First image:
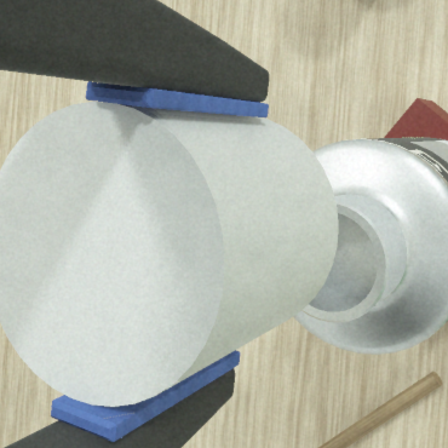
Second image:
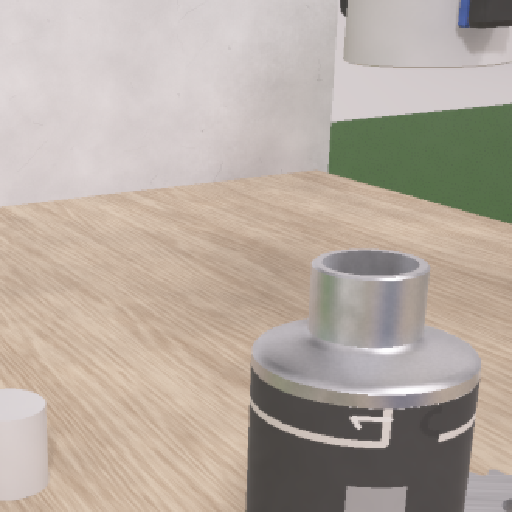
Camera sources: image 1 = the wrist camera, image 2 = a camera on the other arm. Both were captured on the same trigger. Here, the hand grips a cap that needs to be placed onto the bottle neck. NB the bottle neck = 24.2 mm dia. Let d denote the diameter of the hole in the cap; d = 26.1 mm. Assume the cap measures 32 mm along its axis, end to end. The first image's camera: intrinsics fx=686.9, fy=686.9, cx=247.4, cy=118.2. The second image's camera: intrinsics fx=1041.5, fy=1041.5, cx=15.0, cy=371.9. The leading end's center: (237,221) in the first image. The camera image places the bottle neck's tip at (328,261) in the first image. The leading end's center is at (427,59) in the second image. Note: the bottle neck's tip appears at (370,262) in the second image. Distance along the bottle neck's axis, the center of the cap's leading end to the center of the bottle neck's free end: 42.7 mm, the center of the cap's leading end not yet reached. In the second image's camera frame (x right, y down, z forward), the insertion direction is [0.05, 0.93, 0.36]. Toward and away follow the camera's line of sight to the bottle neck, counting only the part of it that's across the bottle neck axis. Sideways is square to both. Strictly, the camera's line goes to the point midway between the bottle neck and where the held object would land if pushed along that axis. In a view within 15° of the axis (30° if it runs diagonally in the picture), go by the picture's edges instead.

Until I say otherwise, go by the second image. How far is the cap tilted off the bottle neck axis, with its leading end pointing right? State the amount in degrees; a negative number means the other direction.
-1

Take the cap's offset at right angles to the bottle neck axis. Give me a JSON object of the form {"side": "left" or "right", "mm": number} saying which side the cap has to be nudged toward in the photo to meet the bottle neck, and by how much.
{"side": "left", "mm": 8}

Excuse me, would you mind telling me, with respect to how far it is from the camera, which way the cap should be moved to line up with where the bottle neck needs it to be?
Farther from the camera

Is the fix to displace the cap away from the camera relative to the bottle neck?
Yes
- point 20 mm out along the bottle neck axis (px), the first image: (289,280)
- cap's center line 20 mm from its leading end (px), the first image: (158,237)
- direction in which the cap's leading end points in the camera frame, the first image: [0.45, 0.04, 0.89]
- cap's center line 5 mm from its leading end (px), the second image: (430,31)
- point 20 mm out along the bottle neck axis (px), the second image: (377,169)
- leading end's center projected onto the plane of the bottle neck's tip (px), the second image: (407,278)
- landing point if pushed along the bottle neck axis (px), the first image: (336,196)

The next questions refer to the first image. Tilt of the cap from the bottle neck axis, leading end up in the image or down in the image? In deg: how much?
1 degree down
